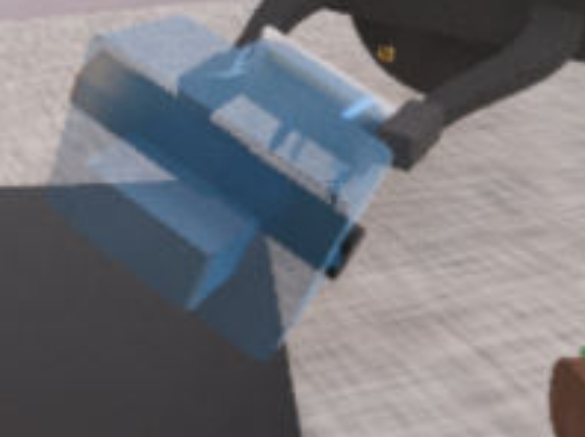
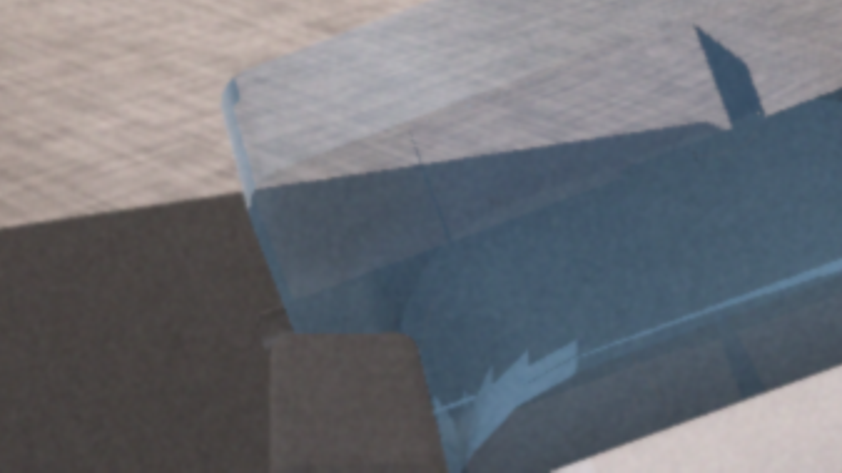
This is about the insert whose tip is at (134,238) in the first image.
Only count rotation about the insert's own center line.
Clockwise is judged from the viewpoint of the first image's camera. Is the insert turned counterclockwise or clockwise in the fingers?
clockwise
